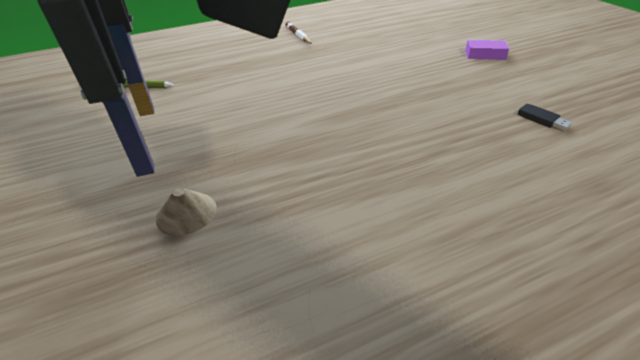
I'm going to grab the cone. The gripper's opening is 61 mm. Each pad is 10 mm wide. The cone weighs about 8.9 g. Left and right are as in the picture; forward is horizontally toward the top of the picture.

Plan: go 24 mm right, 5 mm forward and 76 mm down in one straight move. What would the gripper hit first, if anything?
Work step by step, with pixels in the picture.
Path of the gripper's tip: [146, 138] to [209, 214]
Height above the table: 71 mm to -5 mm
After 75 mm, a finger hits the table at [217, 237].
Answer: The table
